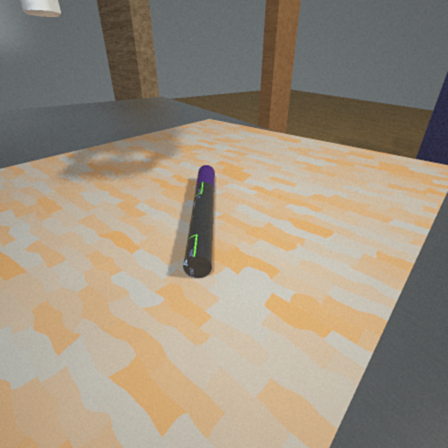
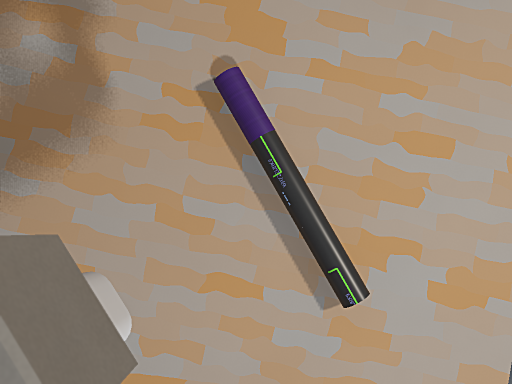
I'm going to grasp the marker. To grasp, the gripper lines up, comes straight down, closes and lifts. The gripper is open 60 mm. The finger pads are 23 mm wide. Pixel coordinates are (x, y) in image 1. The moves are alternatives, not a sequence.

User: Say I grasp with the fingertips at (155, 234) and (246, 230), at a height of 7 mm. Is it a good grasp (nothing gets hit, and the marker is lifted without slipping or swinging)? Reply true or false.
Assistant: true

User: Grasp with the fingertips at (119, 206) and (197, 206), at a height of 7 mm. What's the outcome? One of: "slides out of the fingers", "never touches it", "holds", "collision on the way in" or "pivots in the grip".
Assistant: collision on the way in

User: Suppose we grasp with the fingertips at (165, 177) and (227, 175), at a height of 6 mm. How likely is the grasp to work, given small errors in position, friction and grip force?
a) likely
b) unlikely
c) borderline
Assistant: a

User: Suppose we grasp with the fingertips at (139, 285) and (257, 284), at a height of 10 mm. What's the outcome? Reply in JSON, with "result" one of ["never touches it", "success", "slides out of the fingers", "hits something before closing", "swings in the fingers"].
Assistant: {"result": "never touches it"}

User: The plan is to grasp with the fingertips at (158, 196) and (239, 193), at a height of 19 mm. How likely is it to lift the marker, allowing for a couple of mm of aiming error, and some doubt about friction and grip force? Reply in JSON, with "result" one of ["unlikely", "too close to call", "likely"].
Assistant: {"result": "unlikely"}

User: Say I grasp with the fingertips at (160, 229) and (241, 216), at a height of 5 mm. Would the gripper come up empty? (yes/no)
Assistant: no
